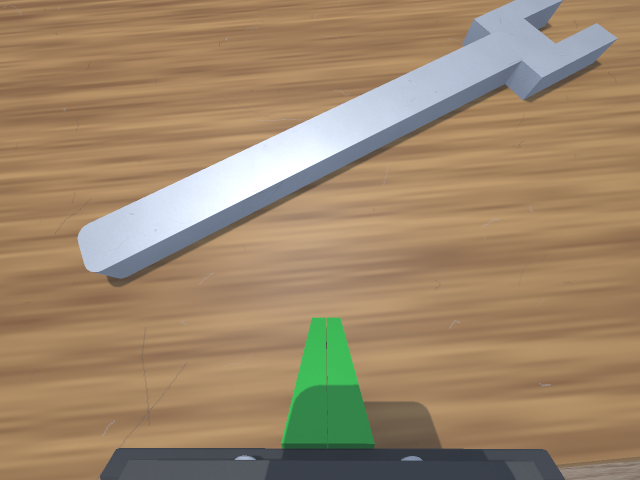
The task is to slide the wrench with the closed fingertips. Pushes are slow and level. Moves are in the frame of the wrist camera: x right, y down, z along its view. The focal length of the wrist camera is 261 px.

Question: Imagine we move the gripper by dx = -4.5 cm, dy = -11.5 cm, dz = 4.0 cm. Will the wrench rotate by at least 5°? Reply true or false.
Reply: true

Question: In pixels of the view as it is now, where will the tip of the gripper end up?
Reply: (244, 92)

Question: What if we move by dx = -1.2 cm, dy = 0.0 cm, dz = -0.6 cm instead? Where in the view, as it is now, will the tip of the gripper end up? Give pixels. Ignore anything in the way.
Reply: (295, 328)

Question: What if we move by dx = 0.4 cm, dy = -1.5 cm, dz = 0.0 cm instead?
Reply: (337, 285)
